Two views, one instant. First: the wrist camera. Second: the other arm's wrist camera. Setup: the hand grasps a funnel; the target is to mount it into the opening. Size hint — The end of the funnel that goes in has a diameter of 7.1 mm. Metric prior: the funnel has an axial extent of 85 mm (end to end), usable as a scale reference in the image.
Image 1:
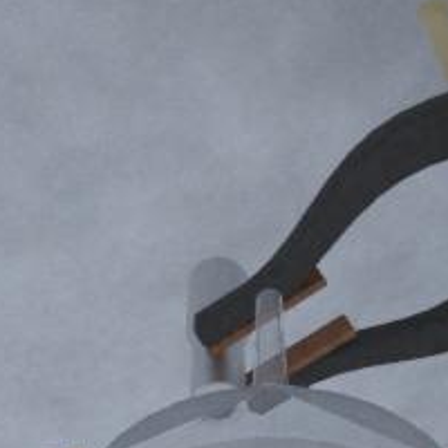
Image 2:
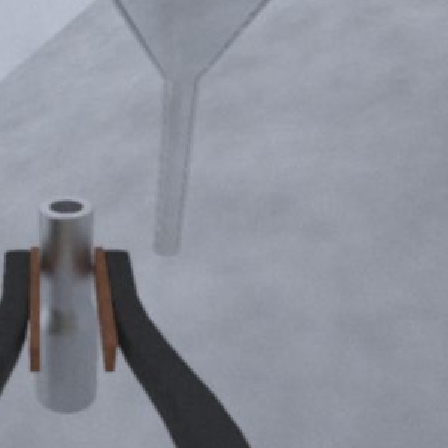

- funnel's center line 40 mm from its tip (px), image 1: (270, 408)
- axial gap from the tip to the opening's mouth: 0.3 mm
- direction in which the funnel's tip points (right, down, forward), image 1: [0.06, -0.62, 0.78]
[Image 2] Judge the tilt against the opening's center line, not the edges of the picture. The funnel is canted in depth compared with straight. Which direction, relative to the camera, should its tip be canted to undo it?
Away from the camera
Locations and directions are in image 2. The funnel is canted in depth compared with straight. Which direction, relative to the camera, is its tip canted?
Toward the camera
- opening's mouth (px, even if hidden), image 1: (218, 406)
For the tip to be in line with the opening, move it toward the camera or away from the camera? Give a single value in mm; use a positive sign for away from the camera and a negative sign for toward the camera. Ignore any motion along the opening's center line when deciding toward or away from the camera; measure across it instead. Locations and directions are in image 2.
22.8
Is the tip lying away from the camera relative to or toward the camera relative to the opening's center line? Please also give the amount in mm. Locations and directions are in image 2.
toward, 22.8 mm
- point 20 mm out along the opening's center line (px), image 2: (66, 132)
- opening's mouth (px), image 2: (66, 206)
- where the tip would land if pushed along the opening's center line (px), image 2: (166, 251)
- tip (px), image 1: (269, 299)
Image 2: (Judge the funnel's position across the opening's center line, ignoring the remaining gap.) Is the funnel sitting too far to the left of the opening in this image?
No
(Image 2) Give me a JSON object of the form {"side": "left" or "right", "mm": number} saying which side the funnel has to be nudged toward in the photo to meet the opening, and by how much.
{"side": "left", "mm": 23.8}
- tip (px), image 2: (166, 250)
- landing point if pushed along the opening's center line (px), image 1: (269, 298)
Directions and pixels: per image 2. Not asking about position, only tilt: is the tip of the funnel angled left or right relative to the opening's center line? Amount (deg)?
left, 1°
